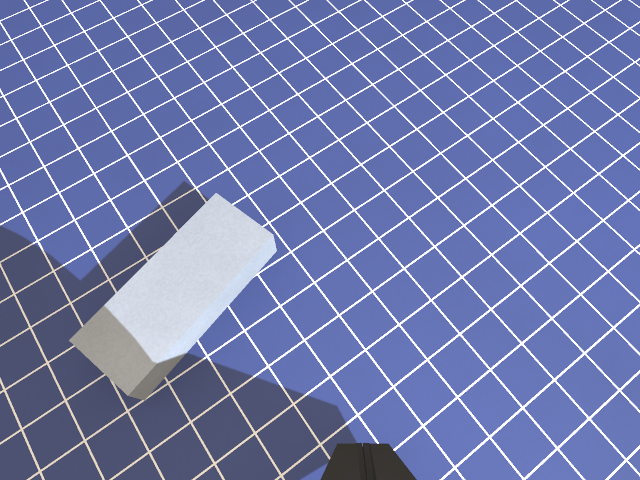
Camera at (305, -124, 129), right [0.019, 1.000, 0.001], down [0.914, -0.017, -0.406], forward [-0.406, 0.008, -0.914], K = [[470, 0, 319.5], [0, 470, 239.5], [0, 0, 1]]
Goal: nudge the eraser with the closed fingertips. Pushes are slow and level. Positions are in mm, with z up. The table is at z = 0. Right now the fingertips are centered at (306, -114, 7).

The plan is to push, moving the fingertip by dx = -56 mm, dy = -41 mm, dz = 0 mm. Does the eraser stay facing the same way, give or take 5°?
No

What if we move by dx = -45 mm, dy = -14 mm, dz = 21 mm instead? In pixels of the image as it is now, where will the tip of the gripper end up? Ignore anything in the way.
(299, 241)

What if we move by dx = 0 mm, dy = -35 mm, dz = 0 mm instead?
(213, 454)
